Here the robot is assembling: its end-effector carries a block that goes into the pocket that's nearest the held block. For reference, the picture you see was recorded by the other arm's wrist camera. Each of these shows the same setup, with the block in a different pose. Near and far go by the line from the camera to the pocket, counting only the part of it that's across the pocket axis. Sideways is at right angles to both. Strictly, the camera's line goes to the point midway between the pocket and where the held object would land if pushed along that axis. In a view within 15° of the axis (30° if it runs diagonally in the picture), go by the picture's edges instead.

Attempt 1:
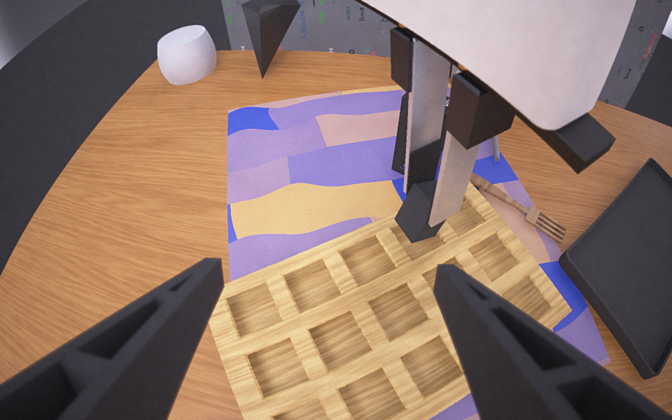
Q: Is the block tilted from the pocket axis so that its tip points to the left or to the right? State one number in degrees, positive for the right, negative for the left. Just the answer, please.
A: -11

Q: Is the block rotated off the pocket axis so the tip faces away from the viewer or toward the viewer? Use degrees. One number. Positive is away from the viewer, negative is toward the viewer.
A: -14

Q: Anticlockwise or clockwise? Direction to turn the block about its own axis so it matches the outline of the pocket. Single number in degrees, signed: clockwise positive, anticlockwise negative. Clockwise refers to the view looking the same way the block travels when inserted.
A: 0
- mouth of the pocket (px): (418,234)
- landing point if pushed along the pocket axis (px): (411,238)

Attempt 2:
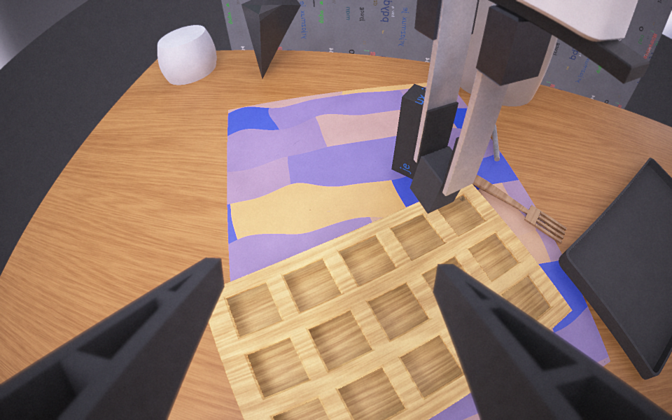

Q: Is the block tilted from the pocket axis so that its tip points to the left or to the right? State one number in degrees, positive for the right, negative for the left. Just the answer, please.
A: -5

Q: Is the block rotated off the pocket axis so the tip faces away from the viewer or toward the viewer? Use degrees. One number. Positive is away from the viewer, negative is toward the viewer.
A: 4

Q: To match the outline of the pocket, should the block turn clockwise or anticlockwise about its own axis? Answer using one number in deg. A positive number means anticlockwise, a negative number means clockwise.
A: 0
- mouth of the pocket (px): (418,234)
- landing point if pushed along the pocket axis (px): (422,223)

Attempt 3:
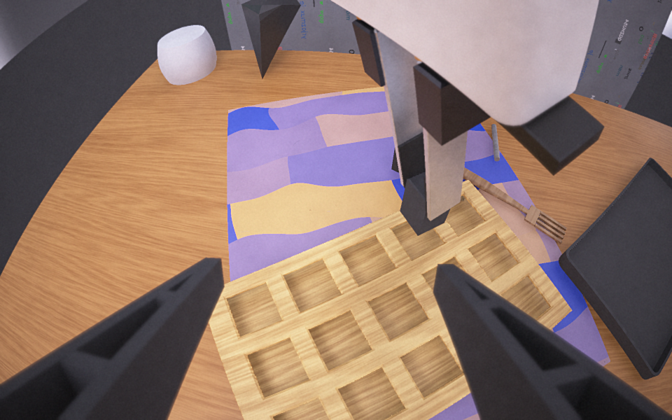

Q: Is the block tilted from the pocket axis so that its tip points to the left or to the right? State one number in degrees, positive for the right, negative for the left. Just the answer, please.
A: 0

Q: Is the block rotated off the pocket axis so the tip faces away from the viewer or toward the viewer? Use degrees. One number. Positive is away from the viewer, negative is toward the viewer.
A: 0

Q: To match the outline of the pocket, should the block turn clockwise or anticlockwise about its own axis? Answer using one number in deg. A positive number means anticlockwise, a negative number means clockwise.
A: 0
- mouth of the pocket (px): (418,234)
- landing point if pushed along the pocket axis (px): (415,235)

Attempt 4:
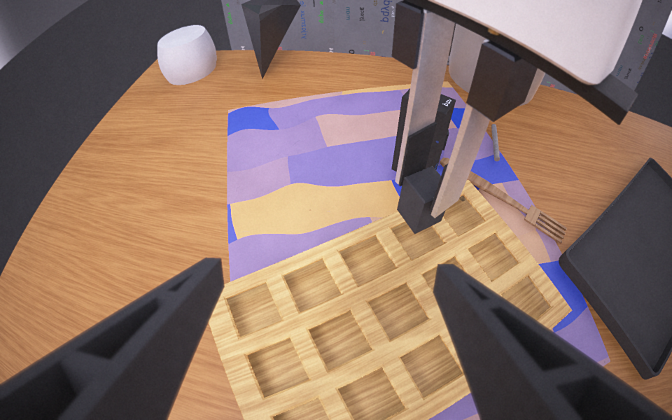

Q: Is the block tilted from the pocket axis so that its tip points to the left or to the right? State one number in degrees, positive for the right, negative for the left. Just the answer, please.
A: 0

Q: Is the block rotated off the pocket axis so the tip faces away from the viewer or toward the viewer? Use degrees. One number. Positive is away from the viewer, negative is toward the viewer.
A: 0

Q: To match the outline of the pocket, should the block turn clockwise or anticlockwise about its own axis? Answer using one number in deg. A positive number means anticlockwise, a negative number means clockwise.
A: 0
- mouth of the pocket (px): (418,234)
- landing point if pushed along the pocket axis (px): (413,233)

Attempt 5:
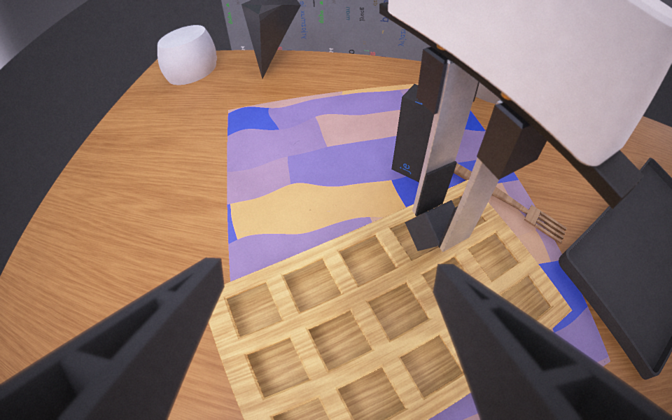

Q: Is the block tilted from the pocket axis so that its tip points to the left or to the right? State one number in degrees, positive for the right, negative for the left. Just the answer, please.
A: -19

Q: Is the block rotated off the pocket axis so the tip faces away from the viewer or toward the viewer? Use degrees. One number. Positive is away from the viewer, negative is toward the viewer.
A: 17

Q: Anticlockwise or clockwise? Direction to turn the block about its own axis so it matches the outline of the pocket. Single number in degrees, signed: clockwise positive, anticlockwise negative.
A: 0
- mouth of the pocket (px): (418,234)
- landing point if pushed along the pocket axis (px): (421,236)
